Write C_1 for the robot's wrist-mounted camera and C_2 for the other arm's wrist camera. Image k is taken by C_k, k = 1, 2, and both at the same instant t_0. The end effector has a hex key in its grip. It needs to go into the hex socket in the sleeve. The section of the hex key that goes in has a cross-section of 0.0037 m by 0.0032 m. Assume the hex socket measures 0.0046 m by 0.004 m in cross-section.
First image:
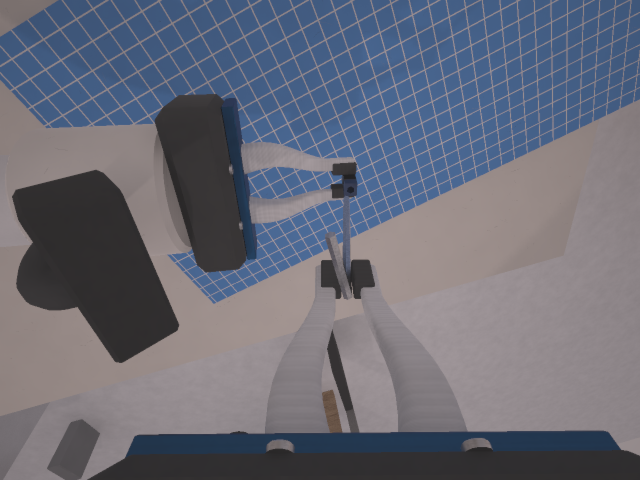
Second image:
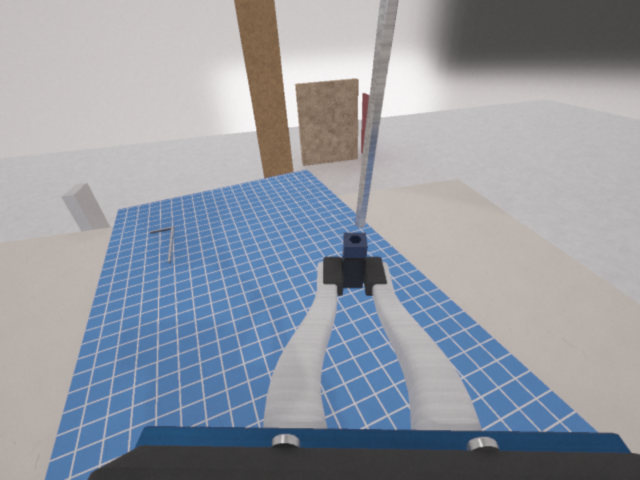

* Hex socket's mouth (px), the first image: [350, 189]
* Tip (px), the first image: [346, 198]
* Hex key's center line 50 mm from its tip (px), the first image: [346, 253]
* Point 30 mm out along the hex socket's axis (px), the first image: [355, 215]
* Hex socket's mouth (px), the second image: [355, 239]
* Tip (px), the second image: [360, 224]
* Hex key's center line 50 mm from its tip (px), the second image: [383, 46]
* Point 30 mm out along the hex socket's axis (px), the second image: [362, 161]
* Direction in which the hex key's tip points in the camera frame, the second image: [0.00, 0.68, 0.74]
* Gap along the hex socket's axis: 9 mm
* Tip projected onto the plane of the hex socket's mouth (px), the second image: [358, 245]
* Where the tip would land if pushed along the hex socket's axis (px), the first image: [345, 191]
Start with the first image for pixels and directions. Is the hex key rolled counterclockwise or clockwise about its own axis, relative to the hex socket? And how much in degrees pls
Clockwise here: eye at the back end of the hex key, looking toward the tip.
Hard to tell from this view: somewhere between 11 degrees counterclockwise and 42 degrees counterclockwise. I'd look again from closer, or from another side.
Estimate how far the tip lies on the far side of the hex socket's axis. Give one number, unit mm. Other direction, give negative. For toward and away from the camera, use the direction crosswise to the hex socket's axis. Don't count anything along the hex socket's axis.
0
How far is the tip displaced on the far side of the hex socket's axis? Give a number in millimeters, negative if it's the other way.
0
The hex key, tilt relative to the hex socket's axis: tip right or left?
Right
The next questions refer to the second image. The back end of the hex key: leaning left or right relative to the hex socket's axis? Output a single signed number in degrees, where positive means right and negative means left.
1
